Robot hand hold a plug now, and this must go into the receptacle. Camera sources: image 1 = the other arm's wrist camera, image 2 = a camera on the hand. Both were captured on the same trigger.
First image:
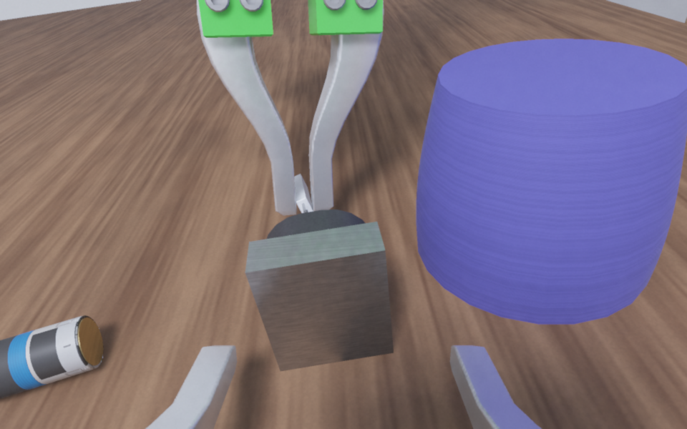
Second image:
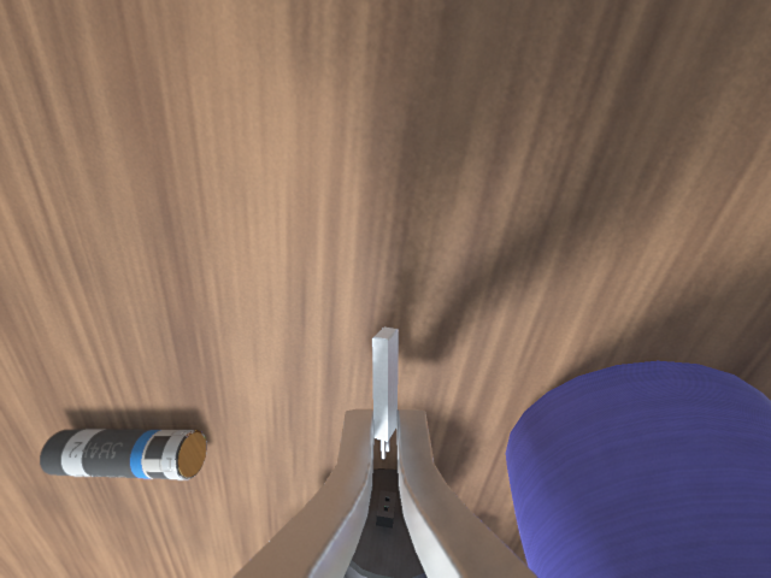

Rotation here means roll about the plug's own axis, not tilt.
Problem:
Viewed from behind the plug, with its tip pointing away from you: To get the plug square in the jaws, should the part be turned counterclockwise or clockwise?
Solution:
Counterclockwise
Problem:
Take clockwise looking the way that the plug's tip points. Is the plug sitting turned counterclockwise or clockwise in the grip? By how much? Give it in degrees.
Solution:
Clockwise, 22 degrees
